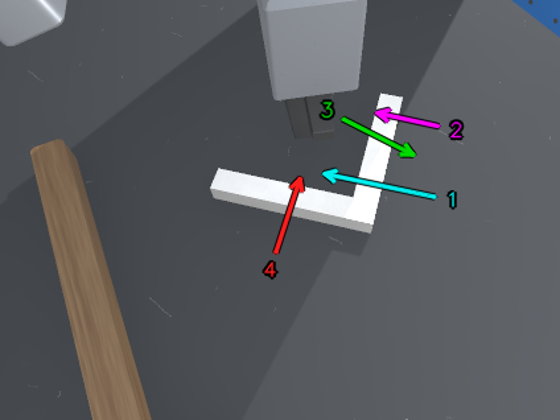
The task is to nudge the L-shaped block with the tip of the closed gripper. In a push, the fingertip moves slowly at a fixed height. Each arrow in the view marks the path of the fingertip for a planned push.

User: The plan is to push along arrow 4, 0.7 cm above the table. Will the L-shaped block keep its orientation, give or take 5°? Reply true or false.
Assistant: false
